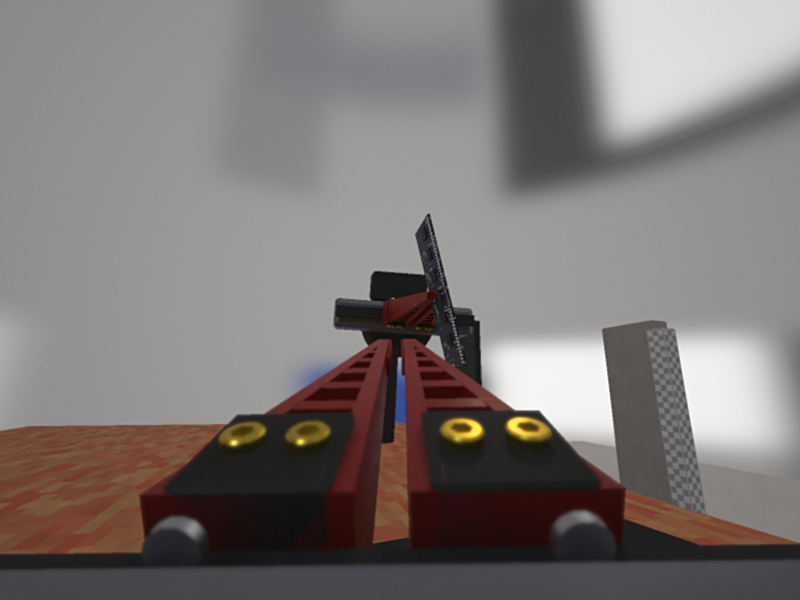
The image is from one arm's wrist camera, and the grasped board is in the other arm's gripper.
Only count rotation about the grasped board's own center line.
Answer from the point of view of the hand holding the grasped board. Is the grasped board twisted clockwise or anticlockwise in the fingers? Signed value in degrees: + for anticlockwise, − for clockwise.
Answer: -16
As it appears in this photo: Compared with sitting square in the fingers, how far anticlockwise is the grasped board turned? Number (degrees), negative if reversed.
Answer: +16
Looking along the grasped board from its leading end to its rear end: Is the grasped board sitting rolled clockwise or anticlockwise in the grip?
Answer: Anticlockwise
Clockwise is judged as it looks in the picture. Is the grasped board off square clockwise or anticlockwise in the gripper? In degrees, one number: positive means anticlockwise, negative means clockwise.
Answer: +16
